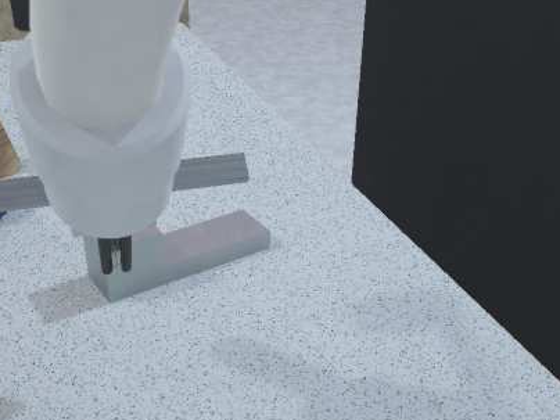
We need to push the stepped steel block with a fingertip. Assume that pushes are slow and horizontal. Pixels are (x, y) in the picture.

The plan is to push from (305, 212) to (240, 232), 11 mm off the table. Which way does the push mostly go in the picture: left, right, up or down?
left

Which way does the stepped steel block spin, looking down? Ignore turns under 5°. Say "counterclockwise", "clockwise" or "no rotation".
no rotation
